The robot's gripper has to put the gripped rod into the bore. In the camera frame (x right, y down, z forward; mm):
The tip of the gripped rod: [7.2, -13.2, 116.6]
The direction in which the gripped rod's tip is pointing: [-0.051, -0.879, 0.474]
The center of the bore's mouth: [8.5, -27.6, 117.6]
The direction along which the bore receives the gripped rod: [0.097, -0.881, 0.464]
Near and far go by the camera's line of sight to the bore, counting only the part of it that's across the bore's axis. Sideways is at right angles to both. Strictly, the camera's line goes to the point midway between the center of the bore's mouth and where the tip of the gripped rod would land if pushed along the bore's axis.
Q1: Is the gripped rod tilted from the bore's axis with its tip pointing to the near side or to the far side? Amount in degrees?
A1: far side, 1 degree
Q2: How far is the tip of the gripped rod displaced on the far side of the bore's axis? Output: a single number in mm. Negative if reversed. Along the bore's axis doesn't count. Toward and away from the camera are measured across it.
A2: 5.8
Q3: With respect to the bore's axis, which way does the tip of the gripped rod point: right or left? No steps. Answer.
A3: left
